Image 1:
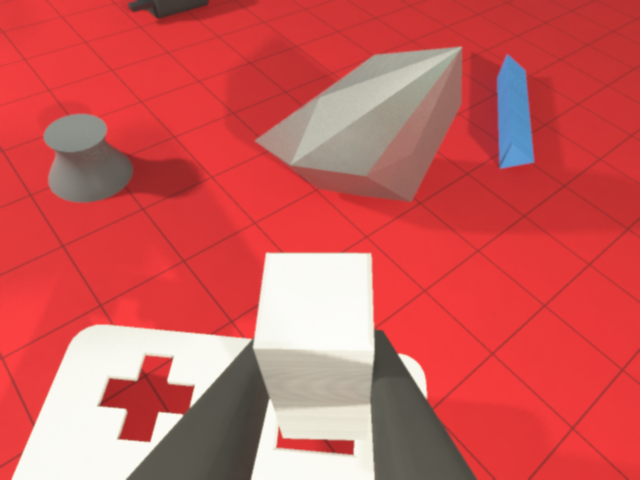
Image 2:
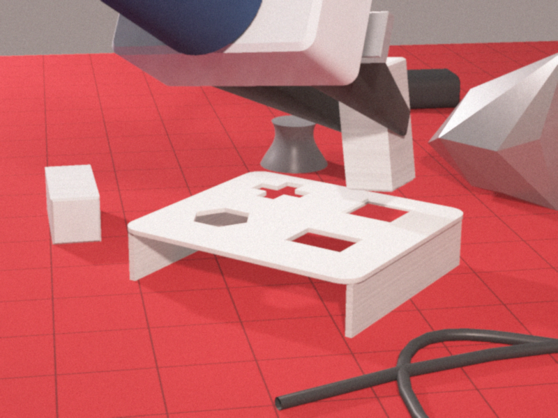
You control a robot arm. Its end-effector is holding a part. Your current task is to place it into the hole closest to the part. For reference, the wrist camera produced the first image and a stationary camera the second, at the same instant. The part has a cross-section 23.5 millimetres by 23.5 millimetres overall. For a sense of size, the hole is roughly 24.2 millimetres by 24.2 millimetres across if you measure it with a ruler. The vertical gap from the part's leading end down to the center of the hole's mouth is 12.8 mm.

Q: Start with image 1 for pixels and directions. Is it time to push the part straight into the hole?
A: Not yet. Tilt the part's upper end 7° right, pivoting on its leading end. Move the part 1.6 mm left and 0.7 mm away from the camera. Then guide it straight in.
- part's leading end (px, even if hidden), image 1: (326, 399)
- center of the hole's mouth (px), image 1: (318, 411)
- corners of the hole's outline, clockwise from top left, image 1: (284, 371), (356, 378), (355, 454), (275, 447)
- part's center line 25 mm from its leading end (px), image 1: (322, 363)
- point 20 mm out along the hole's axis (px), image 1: (323, 386)
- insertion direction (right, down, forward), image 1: [-0.08, 0.63, 0.78]
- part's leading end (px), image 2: (381, 185)
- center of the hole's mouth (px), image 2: (378, 210)
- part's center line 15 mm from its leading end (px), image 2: (378, 153)
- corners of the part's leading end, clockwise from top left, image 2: (350, 189), (371, 178), (412, 180), (391, 191)
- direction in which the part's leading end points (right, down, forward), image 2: [0.10, 0.96, 0.24]
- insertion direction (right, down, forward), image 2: [-0.01, 0.95, 0.31]
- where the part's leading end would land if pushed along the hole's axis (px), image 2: (380, 211)
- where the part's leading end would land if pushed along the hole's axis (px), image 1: (322, 414)
